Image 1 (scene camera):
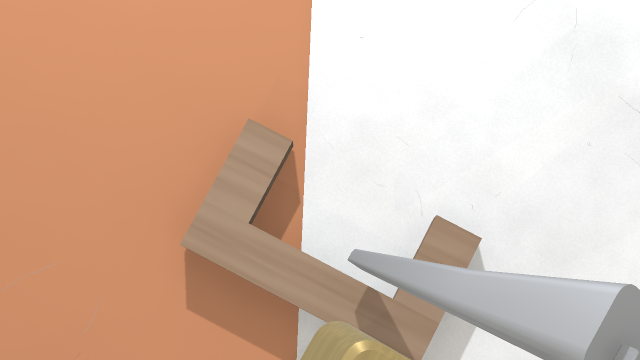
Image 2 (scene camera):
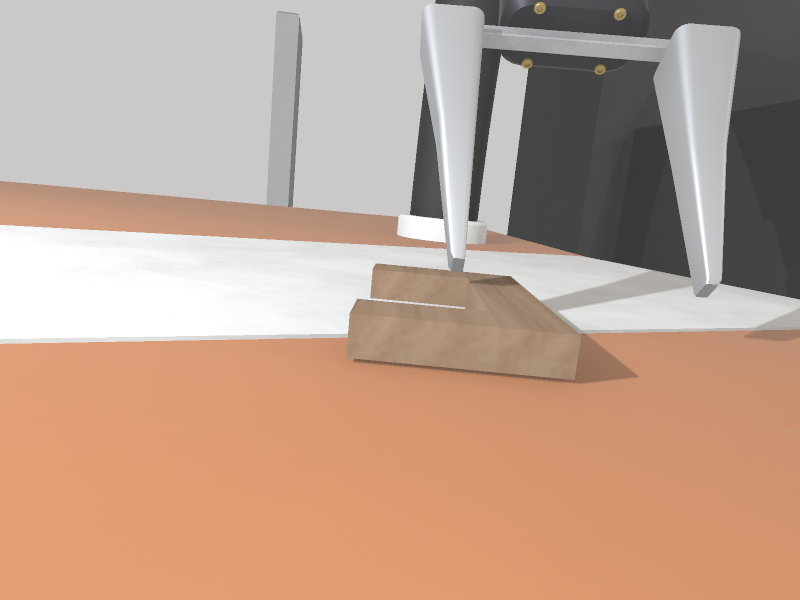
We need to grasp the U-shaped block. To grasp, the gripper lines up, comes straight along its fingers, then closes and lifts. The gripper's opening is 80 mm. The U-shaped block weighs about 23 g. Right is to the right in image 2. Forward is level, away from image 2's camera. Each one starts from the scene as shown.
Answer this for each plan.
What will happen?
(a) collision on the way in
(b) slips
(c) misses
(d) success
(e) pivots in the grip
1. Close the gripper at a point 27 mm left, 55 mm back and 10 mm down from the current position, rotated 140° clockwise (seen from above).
b
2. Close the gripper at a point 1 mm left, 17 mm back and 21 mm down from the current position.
a
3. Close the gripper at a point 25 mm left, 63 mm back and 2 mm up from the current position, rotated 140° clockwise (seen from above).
c
